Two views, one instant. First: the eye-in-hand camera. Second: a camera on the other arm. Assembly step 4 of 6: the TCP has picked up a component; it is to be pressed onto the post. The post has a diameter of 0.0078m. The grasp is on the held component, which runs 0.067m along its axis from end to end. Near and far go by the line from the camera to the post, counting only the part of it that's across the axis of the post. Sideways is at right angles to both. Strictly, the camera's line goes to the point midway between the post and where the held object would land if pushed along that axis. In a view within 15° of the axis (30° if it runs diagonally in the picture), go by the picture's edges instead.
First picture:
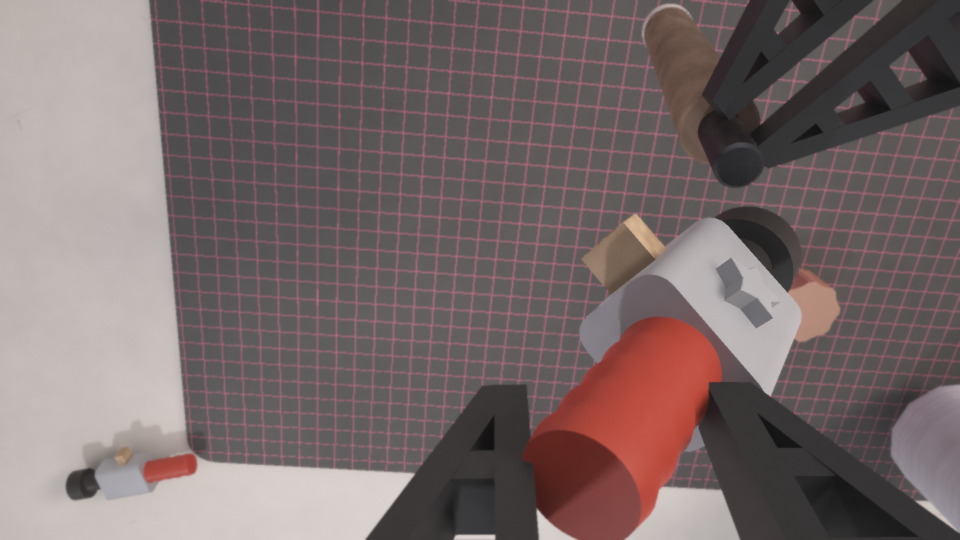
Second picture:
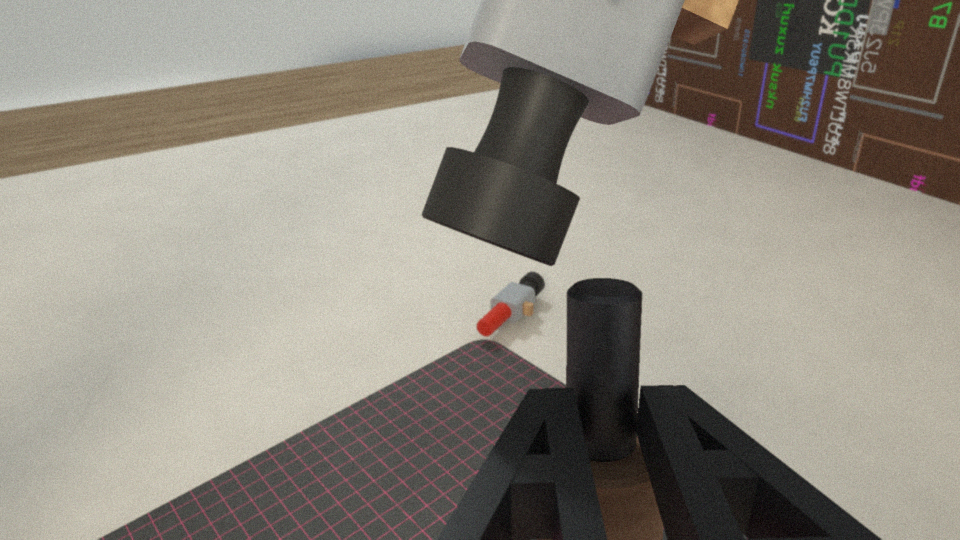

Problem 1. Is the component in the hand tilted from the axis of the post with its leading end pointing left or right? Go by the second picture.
left

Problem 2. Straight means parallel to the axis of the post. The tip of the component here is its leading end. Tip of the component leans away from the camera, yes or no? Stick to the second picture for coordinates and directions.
No

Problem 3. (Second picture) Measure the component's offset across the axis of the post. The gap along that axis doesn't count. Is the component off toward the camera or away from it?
away

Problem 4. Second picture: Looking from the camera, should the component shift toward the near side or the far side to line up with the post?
Near side
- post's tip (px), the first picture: (739, 167)
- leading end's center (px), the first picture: (748, 253)
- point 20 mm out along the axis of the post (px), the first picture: (768, 223)
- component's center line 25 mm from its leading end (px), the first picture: (708, 308)
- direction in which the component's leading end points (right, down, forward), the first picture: [0.53, -0.32, 0.78]
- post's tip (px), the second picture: (604, 287)
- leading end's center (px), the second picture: (487, 241)
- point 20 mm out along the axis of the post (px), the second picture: (609, 88)
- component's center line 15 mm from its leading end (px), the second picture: (534, 116)
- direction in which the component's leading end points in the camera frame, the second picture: [-0.35, 0.93, 0.05]
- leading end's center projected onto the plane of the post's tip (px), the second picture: (487, 271)
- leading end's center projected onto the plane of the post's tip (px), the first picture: (743, 243)
